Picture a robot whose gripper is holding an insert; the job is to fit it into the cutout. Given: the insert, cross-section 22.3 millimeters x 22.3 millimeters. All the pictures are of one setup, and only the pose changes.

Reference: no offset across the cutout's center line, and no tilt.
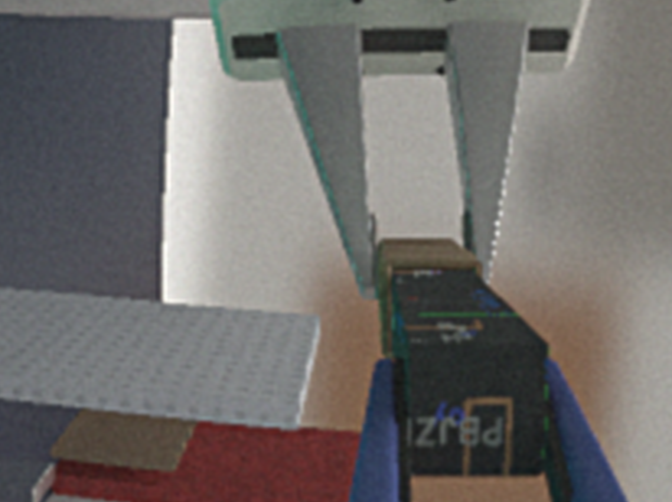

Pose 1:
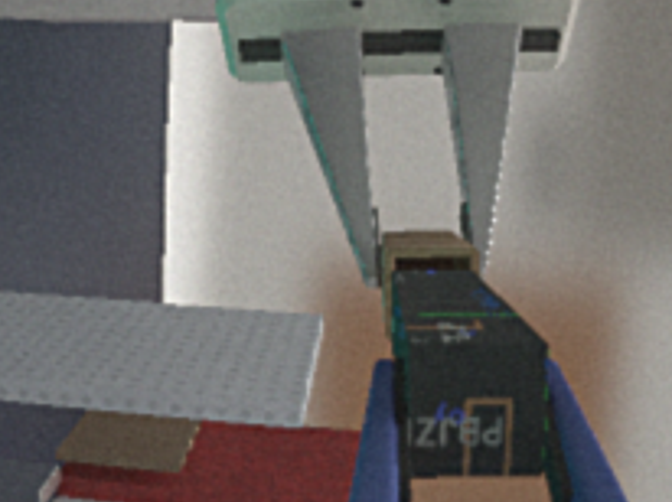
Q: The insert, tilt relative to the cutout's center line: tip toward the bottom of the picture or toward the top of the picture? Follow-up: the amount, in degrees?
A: 0 degrees
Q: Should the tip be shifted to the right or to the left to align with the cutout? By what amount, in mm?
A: 1 mm right
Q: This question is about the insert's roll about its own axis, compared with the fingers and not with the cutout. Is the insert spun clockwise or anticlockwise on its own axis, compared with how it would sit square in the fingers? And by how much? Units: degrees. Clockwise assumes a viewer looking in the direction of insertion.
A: 0 degrees
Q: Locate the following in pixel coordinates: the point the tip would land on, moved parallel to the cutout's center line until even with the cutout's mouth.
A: [427, 300]
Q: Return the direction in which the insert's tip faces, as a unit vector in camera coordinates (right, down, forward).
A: [0.00, -0.19, 0.98]

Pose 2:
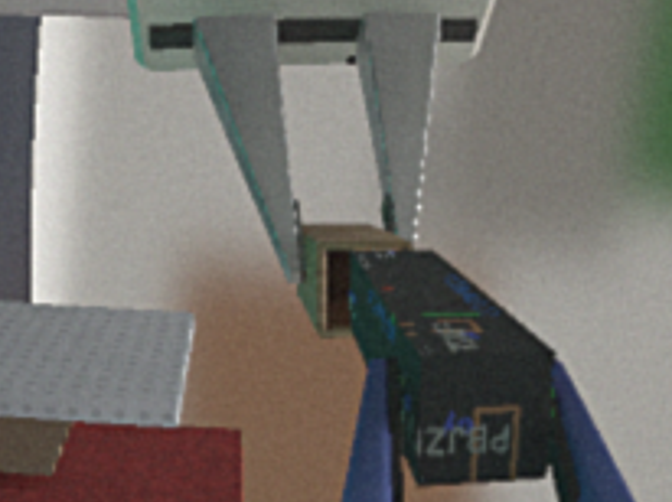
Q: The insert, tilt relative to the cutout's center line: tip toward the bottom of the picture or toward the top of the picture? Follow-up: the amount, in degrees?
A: 4 degrees up
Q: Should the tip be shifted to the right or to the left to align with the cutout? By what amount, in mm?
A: 5 mm left
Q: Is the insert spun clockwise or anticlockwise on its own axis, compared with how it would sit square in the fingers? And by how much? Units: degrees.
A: 1 degree clockwise
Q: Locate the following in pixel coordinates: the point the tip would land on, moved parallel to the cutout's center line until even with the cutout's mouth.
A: [383, 283]
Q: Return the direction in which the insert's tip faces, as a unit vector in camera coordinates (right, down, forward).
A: [-0.13, -0.26, 0.96]

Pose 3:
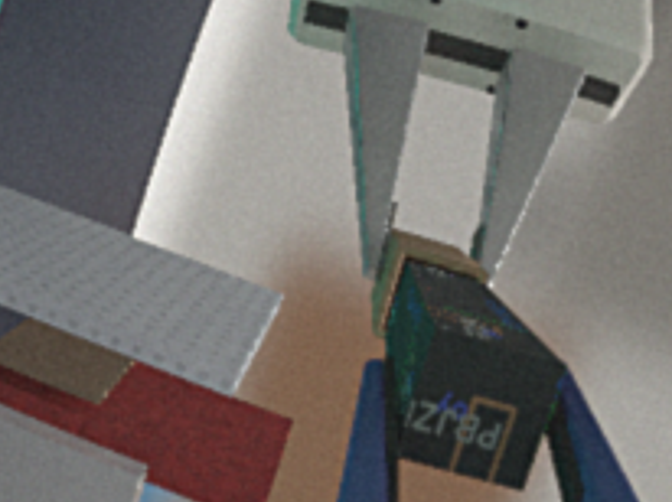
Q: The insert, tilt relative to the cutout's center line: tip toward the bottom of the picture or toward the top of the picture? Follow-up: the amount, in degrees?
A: 0 degrees
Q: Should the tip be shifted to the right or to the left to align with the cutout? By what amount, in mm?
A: 0 mm
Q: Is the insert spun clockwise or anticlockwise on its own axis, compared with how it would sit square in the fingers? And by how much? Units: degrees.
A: 16 degrees clockwise
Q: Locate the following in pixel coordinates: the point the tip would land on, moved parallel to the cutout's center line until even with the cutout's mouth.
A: [430, 303]
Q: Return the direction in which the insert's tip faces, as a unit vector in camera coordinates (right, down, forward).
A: [0.00, -0.19, 0.98]

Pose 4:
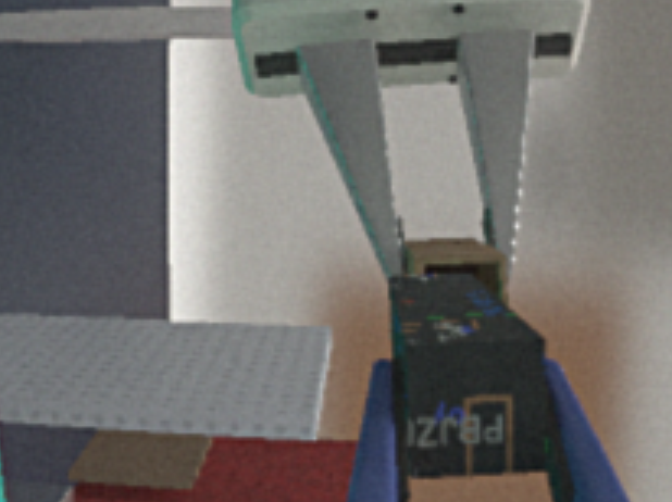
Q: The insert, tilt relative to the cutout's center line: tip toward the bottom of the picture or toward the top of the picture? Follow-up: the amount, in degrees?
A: 0 degrees
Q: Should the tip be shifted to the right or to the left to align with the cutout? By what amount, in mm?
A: 11 mm right
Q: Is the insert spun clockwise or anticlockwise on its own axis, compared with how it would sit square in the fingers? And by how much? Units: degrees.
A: 2 degrees anticlockwise
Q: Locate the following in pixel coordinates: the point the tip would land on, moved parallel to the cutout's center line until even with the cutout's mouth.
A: [425, 304]
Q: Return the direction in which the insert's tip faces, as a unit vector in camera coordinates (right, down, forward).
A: [-0.01, -0.18, 0.98]

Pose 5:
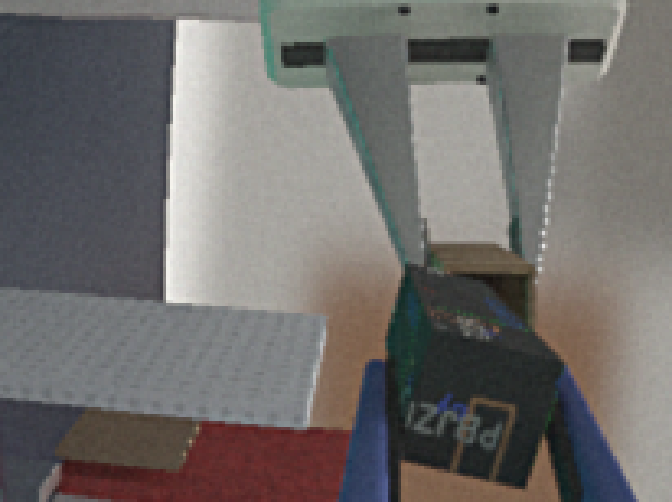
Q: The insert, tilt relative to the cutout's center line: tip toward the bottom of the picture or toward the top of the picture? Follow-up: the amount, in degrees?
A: 0 degrees
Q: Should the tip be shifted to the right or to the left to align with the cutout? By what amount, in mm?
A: 17 mm right
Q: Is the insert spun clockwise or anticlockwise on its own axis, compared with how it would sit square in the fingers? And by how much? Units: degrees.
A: 15 degrees clockwise
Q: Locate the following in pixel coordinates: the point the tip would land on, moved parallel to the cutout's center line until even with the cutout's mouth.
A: [430, 303]
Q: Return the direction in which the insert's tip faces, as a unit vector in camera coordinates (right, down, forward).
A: [0.00, -0.19, 0.98]

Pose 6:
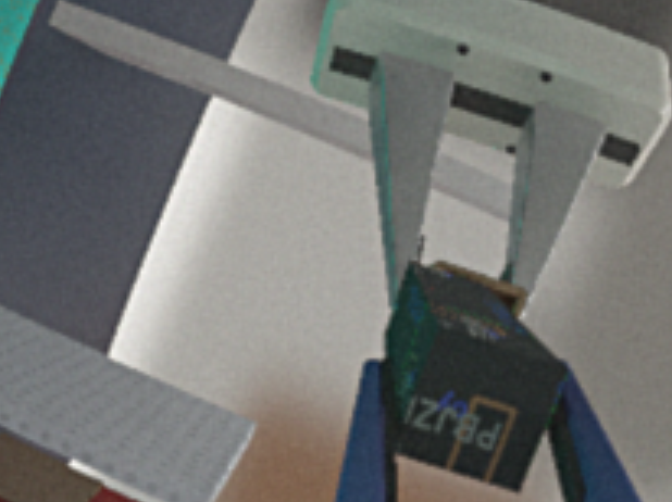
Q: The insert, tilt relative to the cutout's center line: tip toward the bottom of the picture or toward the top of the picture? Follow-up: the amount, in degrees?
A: 9 degrees up
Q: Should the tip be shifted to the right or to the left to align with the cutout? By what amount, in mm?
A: 10 mm right
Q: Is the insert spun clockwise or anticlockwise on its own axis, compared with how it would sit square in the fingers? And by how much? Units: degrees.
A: 19 degrees clockwise
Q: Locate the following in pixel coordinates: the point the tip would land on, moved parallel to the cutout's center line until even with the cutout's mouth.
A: [433, 311]
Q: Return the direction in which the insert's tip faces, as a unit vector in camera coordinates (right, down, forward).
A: [0.00, -0.19, 0.98]
